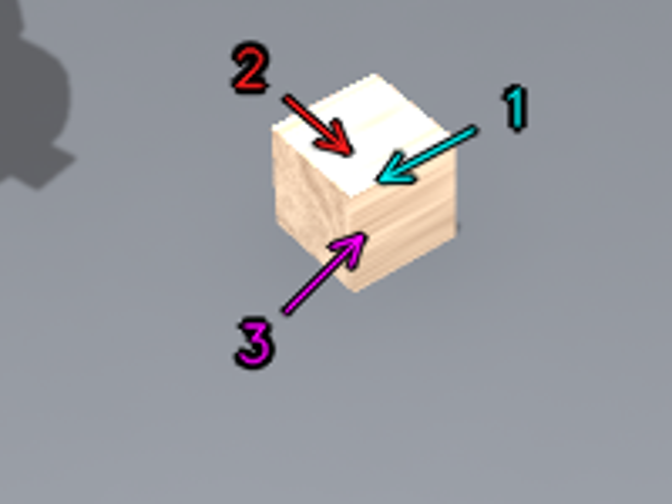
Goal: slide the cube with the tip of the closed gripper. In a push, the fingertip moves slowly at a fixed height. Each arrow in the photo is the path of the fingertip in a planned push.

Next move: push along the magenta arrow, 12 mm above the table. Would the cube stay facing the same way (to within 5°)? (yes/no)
no
